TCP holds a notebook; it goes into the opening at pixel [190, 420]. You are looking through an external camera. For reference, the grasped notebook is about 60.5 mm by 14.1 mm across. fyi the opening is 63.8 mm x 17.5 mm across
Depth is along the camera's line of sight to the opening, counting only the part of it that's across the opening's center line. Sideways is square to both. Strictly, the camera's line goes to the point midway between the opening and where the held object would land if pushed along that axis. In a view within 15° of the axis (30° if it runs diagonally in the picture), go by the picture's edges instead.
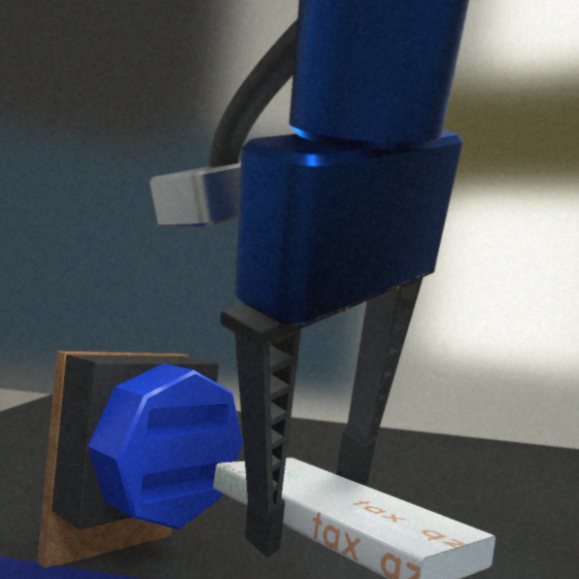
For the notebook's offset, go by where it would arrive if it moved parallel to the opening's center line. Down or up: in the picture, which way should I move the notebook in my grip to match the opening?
up

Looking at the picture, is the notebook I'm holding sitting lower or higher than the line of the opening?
lower

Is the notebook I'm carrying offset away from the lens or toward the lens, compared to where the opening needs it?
It's offset away from the lens.

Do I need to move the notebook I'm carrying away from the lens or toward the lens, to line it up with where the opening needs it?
I need to move it toward the lens.

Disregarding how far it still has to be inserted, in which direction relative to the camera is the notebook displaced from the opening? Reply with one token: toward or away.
away

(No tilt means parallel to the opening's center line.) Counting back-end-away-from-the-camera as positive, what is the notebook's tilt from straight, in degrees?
-3.1 degrees

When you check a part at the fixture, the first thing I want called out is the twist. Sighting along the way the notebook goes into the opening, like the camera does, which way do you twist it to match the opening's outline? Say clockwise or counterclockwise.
counterclockwise

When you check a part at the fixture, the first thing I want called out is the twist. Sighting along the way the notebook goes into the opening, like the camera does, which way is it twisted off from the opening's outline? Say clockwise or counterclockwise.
clockwise

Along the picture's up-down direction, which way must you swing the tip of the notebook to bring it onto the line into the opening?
Downward

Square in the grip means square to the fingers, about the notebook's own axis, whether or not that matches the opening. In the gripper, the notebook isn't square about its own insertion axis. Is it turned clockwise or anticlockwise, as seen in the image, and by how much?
clockwise, 22.7°

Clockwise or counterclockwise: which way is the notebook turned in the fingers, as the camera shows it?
clockwise
